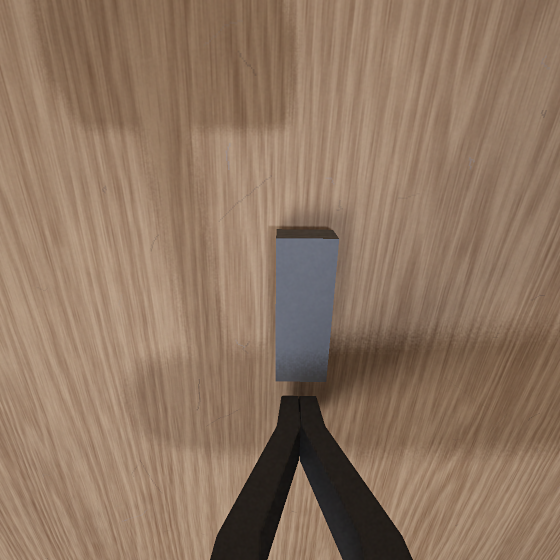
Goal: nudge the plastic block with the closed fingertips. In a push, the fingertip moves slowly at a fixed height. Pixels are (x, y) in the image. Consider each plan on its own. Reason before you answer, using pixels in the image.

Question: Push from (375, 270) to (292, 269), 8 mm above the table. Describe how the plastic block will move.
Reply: Center of mass: (302, 309)
Looking along the push, its line passes 18 mm right of the center of mass.
Pushing on the right turns it counterclockwise.
Answer: It slides, and turns counterclockwise by about 40° (seen from above).

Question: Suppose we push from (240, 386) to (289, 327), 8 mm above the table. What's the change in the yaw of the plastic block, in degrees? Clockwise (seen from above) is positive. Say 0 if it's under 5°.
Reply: Center of mass: (302, 309)
The line of the push goes through the center of mass.
The fingertip meets that side 56° from head-on, so it slides along it, and the force ends up right of the center of mass.
That turns it counterclockwise.
Answer: -13

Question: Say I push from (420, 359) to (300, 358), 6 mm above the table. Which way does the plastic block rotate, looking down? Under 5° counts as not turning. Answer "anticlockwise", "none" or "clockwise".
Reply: Center of mass: (302, 309)
Looking along the push, its line passes 26 mm left of the center of mass.
Pushing on the left turns it clockwise.
Answer: clockwise
